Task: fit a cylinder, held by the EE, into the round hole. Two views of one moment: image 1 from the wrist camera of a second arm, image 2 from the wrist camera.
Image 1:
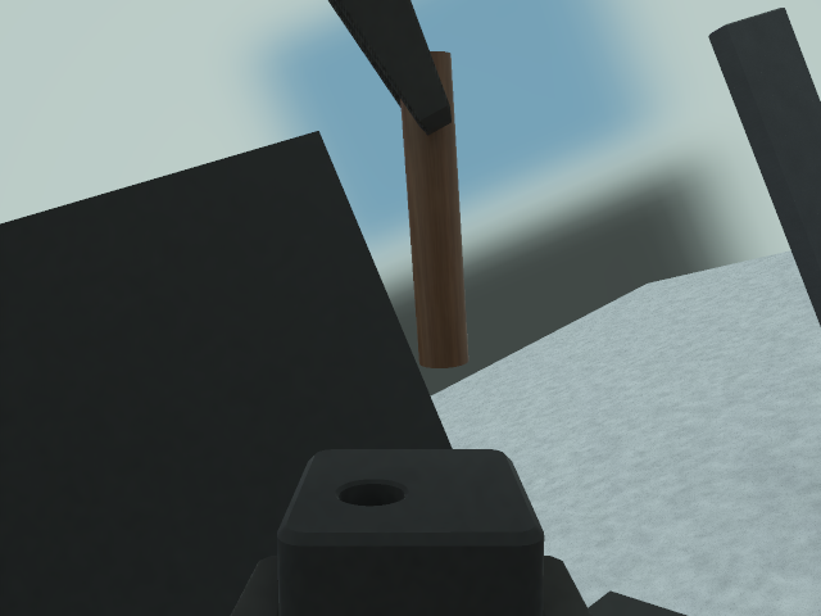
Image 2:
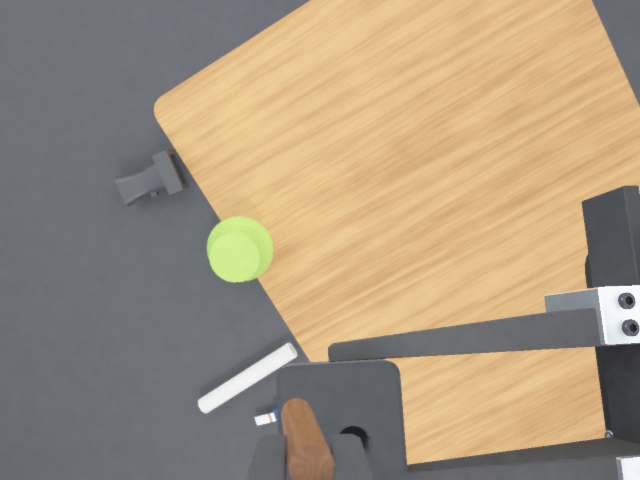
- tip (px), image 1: (444, 361)
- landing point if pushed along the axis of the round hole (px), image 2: (297, 406)
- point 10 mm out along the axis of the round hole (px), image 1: (371, 416)
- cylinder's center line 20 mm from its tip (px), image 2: (302, 434)
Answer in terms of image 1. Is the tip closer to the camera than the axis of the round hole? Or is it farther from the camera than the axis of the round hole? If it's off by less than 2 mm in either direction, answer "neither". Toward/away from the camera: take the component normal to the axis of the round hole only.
farther
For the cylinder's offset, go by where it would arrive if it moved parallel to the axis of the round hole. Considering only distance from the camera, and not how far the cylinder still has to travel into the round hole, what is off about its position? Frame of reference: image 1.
It is too far from the camera
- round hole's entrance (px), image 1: (371, 491)
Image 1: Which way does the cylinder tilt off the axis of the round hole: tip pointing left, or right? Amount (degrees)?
4 deg right
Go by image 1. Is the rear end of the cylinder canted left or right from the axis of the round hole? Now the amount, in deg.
4 deg left
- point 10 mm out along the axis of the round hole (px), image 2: (356, 451)
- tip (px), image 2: (296, 414)
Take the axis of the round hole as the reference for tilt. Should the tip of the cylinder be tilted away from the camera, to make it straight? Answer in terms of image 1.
No
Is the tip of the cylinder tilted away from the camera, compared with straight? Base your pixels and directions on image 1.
Yes
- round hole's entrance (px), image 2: (353, 443)
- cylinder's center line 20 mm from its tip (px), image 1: (435, 224)
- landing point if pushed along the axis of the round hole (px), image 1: (443, 457)
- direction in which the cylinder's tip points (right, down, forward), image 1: [0.07, 0.98, 0.19]
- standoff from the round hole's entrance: 14.5 mm
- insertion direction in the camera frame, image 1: [0.01, 0.99, 0.12]
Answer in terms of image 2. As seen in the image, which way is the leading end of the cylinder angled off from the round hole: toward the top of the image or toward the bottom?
top
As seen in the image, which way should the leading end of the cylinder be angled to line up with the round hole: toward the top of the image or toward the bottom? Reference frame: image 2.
bottom
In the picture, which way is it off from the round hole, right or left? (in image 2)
left
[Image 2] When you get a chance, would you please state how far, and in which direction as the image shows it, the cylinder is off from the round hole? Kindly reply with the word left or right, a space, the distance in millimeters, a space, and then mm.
left 14.4 mm
